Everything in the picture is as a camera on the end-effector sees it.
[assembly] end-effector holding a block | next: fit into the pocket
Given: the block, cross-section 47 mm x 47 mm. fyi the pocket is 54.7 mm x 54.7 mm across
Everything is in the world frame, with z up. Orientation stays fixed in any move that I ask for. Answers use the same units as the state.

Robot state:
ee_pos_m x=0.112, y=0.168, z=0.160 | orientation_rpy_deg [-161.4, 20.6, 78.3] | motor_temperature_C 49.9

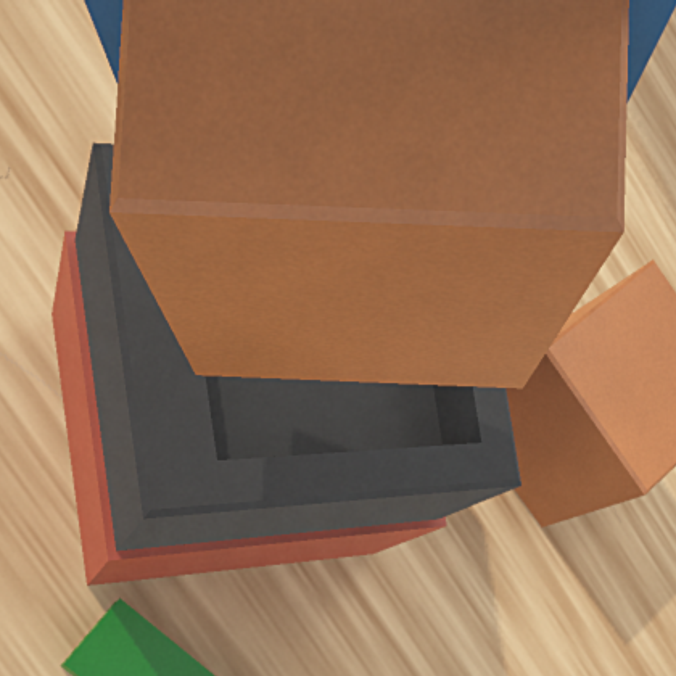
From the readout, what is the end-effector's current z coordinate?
0.160 m
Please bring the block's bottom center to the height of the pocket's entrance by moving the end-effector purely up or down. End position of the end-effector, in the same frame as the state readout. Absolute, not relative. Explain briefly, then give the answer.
Now at x=0.112, y=0.168, z=0.160
Move by x=0.000, y=0.000, z=-0.042
x: 0.112 + 0.000 = 0.112
y: 0.168 + 0.000 = 0.168
z: 0.160 - 0.042 = 0.118
Answer: x=0.112, y=0.168, z=0.118
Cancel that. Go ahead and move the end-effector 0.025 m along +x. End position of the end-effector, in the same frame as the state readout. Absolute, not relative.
x=0.137, y=0.168, z=0.160
